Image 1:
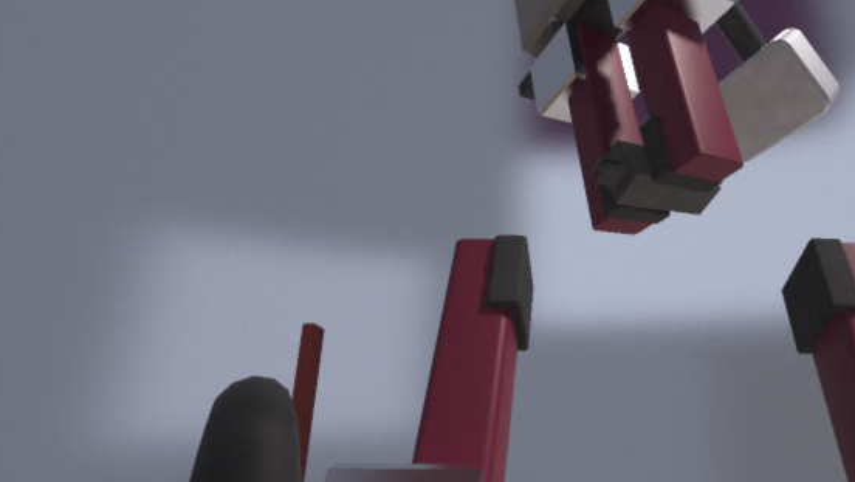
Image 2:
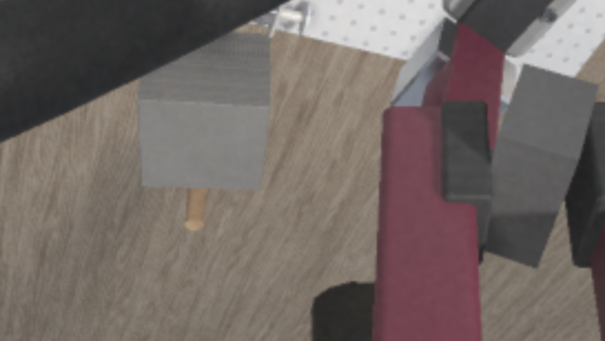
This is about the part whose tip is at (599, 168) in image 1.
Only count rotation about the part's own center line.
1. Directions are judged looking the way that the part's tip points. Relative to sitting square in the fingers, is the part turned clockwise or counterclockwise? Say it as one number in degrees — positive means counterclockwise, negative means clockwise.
-19.2

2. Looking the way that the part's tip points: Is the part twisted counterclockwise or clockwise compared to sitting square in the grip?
clockwise

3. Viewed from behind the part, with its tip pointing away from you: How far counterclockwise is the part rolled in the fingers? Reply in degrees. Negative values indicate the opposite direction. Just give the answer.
-19.2

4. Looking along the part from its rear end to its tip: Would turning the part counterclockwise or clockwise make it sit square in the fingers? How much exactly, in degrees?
19.2° counterclockwise
